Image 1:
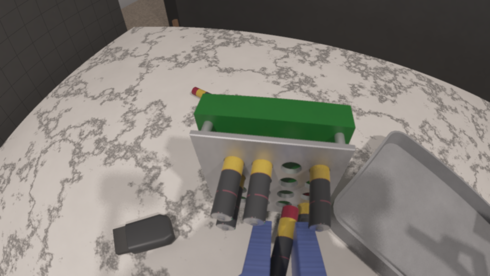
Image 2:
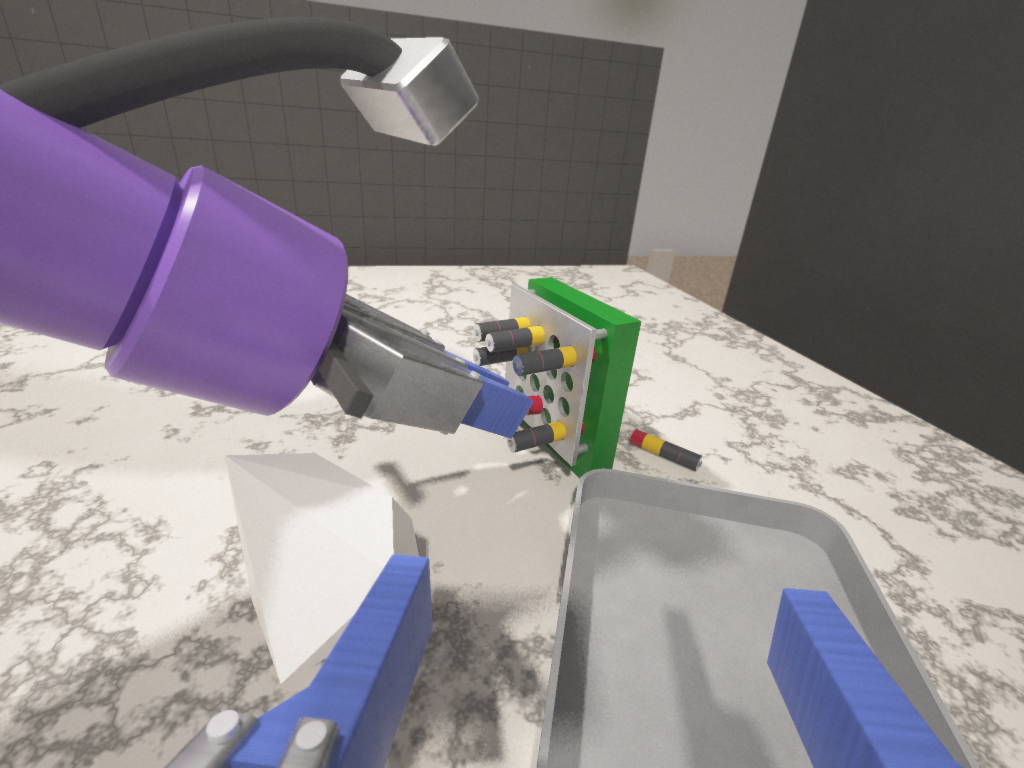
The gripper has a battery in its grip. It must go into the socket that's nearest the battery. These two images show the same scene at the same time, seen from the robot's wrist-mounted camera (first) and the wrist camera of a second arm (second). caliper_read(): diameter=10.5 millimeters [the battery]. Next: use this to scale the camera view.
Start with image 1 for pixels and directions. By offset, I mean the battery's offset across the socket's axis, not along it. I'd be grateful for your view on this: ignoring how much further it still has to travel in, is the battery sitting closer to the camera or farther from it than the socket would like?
farther
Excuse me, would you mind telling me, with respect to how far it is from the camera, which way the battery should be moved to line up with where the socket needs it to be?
Nearer the camera
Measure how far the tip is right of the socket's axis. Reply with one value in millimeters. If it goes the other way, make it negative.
4
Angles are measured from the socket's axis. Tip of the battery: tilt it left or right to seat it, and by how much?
Left by 6°
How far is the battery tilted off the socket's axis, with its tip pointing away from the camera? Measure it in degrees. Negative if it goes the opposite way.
4
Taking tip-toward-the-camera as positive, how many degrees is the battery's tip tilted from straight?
-4 degrees
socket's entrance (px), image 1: (285, 194)
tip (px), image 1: (290, 208)
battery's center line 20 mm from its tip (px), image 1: (284, 238)
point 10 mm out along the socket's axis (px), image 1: (284, 208)
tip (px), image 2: (539, 404)
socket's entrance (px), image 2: (548, 394)
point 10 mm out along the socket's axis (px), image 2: (533, 397)
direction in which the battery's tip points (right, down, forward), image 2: [0.91, -0.07, 0.40]
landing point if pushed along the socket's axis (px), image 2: (551, 401)
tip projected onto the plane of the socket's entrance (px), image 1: (291, 196)
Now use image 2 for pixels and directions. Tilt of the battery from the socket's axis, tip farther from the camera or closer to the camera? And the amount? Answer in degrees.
3° closer
